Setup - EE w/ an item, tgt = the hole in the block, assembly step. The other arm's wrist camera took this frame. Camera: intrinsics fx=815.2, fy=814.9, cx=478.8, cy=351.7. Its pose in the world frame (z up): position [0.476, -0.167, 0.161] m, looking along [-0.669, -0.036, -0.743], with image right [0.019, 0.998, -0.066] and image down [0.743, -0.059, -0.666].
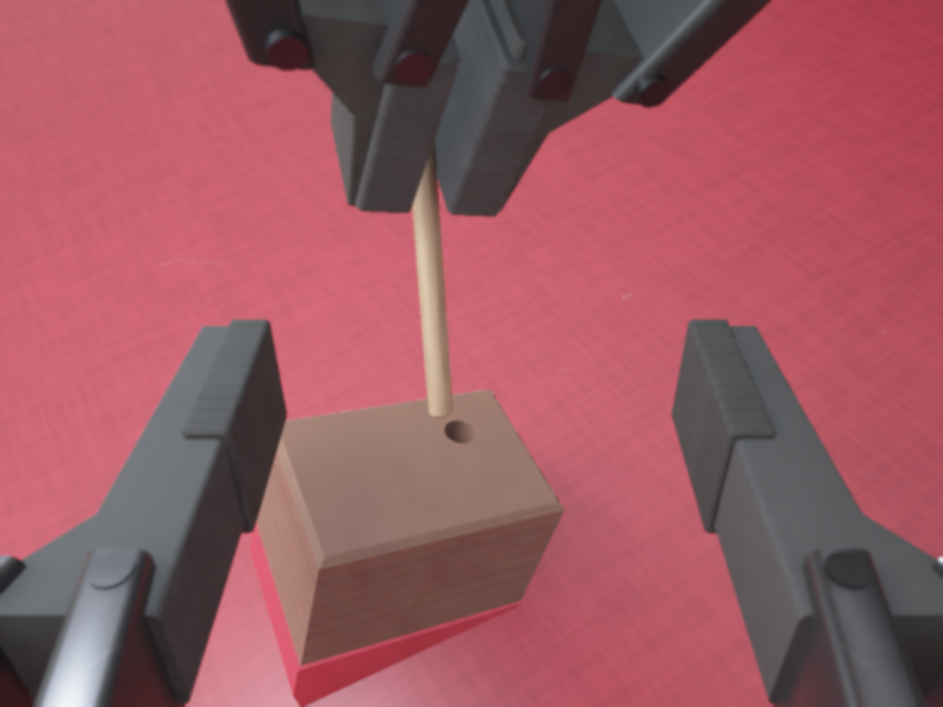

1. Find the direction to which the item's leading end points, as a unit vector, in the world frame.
[0.46, -0.02, -0.89]
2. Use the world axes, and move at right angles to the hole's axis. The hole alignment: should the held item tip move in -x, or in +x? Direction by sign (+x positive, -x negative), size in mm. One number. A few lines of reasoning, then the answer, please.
Move right ≈ 4.2 mm, along [0.23, 0.94, -0.26]
Move away from the camera ≈ 9.4 mm, along [-0.96, 0.18, -0.19]
x: 4.2 × 0.23 + 9.4 × -0.96 = -8.1 mm
Final answer: -8.1
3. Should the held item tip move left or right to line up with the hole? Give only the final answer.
right
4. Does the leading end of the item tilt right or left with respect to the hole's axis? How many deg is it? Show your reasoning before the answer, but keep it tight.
Leading end at (441, 414)
30 mm back along its center line: (428, 245)
If it were straight, that would be at (481, 276)
The difference has a component of 62.2 px left
At about 6.37 px/mm, that's 62.2 / 6.37 = 9.8 mm
Its back end leans asin(9.8 / 30) = 19° that way, so its leading end points right
Final answer: right, 19 degrees
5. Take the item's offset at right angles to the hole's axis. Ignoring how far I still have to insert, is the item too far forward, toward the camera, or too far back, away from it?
It's too far forward.
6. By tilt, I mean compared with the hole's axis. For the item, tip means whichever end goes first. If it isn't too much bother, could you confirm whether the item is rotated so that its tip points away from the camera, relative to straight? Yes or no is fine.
No
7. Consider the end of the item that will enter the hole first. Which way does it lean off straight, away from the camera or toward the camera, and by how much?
Toward the camera, 17°
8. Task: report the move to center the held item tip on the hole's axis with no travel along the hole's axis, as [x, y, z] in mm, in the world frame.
[-8.1, 5.6, -2.9]
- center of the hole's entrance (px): (459, 431)
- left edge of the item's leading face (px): (432, 414)
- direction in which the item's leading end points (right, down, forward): [0.05, 0.94, 0.35]
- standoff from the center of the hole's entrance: 12.1 mm
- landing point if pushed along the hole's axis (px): (427, 459)
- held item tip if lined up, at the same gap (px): (473, 386)
